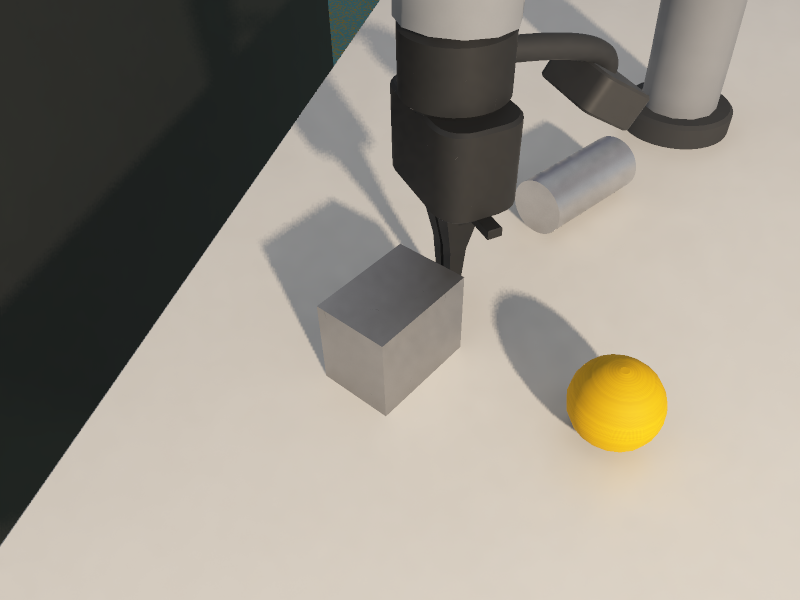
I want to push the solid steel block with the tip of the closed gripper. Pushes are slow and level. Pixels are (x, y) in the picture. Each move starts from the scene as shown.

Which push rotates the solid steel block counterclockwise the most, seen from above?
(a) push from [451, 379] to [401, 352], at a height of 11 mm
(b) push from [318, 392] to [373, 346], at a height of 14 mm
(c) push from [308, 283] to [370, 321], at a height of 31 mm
(c)

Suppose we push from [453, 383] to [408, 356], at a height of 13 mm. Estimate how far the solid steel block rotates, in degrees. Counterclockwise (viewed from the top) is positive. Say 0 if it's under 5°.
0
